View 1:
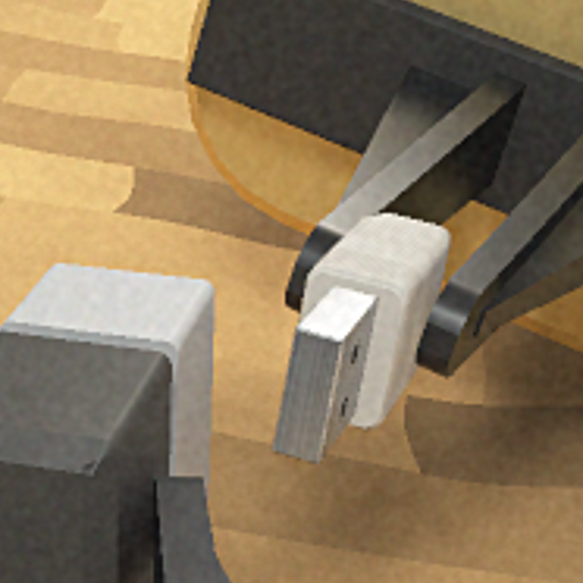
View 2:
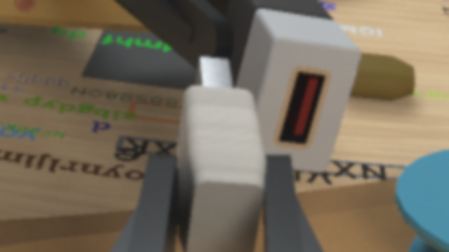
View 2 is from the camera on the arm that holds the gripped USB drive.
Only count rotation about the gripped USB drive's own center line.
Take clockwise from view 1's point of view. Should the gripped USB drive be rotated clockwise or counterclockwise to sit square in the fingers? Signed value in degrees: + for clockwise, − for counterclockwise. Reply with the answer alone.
7.7
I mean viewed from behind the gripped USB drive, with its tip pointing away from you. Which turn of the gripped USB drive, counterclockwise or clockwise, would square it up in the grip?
Counterclockwise
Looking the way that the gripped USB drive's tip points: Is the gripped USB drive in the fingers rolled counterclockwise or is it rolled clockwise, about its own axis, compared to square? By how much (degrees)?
7.7° clockwise
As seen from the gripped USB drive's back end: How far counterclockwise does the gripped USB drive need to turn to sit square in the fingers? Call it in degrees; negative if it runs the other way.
7.7
